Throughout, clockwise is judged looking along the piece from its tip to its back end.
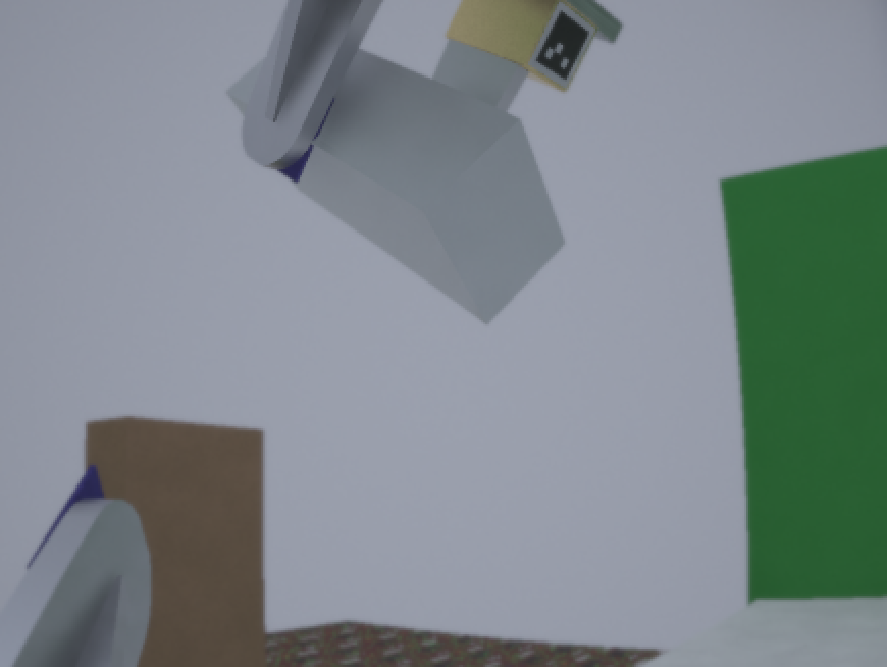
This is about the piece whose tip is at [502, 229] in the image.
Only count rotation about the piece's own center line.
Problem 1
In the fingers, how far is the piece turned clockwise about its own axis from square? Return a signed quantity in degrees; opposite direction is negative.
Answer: 30
